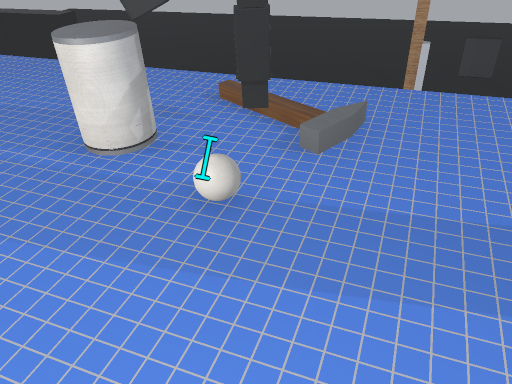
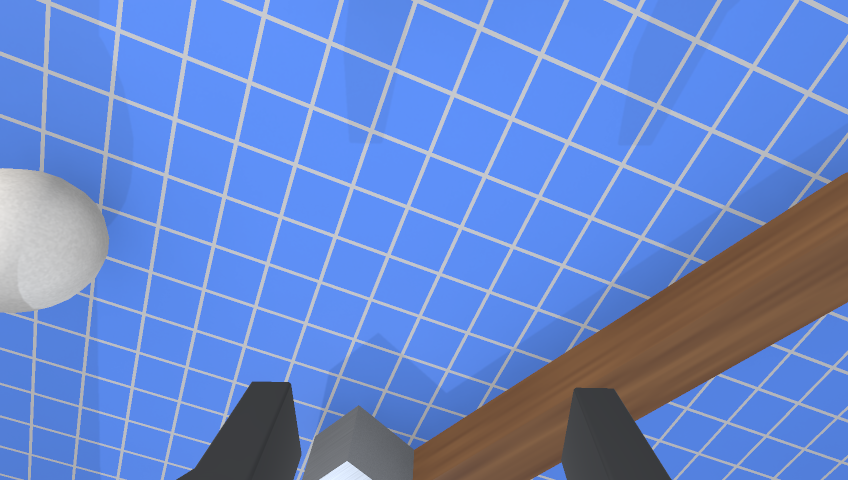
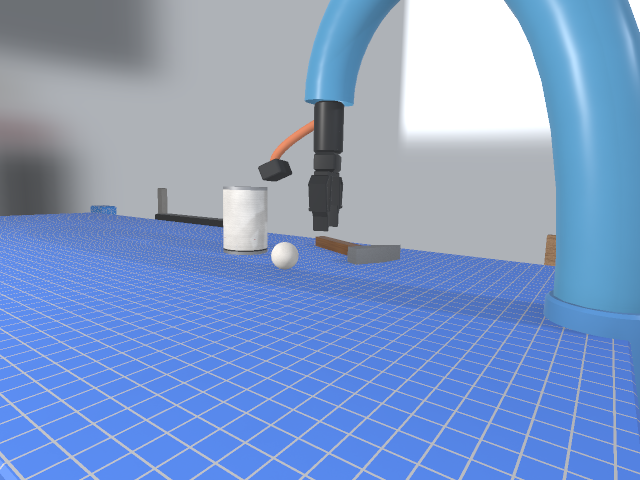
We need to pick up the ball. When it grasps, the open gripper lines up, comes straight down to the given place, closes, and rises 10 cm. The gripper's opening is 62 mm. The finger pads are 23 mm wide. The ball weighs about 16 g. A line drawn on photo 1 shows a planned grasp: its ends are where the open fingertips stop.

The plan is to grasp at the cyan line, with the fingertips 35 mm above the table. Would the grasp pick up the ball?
No.

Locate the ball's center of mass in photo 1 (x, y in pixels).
[217, 177]
